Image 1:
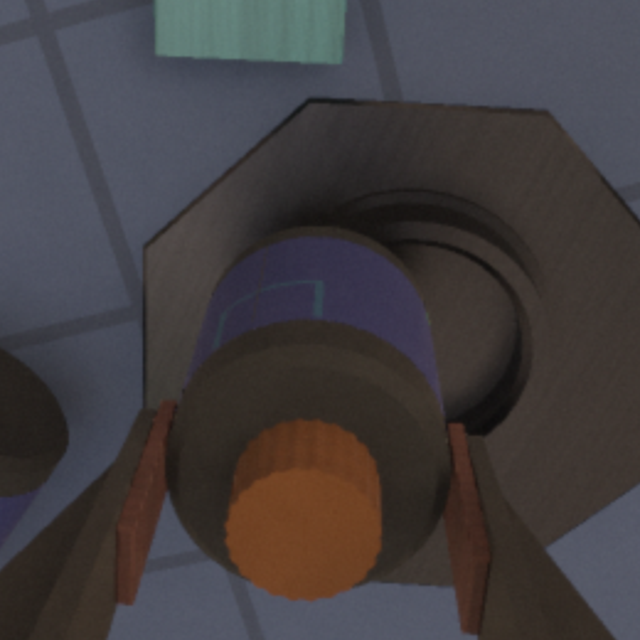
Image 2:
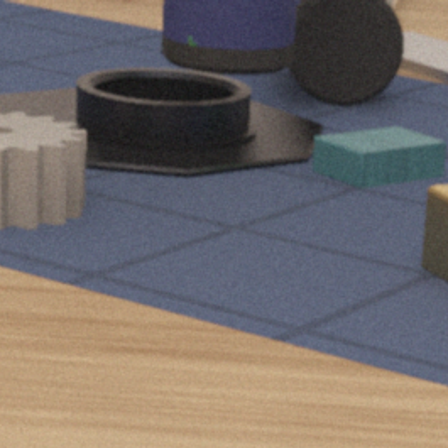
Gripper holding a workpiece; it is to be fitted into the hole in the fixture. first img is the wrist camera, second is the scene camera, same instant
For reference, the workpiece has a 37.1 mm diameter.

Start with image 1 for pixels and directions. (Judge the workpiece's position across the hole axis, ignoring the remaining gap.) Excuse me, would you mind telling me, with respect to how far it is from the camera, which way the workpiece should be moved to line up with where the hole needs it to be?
Farther from the camera
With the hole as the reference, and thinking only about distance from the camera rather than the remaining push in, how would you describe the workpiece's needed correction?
Further from the camera
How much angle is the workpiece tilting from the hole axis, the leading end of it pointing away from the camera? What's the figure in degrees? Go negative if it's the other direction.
0.0
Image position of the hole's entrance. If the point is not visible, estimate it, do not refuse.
[409, 354]
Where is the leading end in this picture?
[317, 326]
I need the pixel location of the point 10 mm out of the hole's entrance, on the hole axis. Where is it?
[412, 379]
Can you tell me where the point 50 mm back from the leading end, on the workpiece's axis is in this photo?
[306, 483]
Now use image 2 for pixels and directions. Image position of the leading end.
[227, 63]
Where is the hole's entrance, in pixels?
[164, 85]
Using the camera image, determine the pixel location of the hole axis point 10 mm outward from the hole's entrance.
[165, 49]
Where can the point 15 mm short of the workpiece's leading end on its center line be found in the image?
[229, 9]
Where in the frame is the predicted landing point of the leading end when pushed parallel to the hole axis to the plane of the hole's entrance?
[226, 86]
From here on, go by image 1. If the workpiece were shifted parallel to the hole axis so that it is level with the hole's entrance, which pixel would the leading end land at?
[318, 311]
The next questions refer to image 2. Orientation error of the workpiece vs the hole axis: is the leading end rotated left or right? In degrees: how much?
0.0°
